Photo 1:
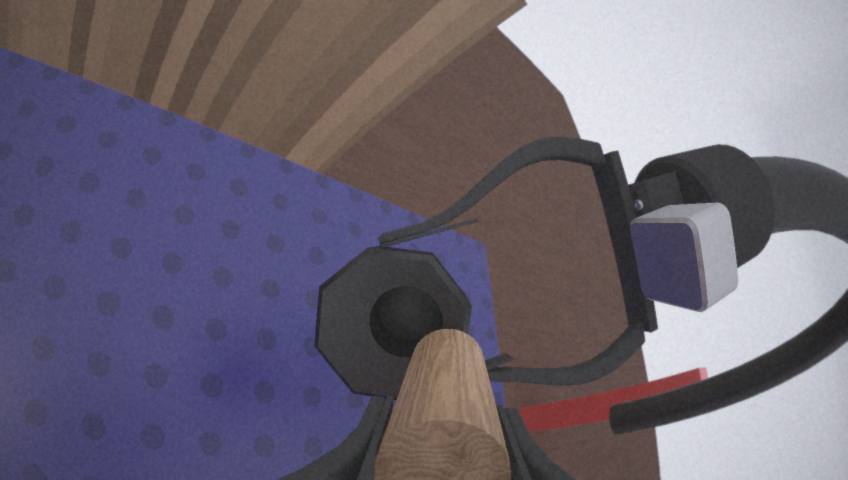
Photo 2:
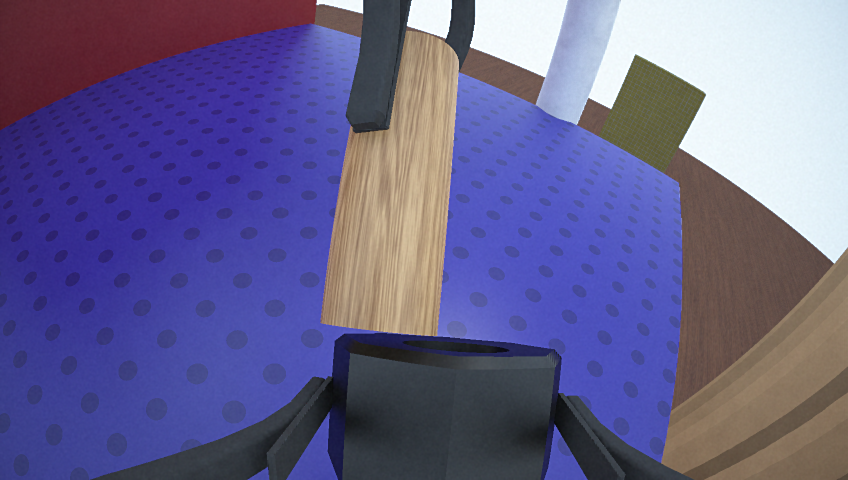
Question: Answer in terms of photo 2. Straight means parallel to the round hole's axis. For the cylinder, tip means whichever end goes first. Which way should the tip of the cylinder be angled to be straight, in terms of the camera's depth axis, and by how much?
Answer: Away from the camera, 2°
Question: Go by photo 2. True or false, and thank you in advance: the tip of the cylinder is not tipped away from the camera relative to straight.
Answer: True
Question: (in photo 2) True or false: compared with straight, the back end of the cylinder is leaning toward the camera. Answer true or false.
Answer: false
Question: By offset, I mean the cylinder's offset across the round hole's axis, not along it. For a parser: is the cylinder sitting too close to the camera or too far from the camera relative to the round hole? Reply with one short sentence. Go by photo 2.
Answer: It is too close to the camera.
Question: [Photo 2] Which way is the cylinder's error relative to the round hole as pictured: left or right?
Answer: Left
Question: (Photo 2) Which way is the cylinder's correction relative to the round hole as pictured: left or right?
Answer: Right
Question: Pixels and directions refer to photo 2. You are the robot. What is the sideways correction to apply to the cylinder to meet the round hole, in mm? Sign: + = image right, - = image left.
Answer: +17.9 mm
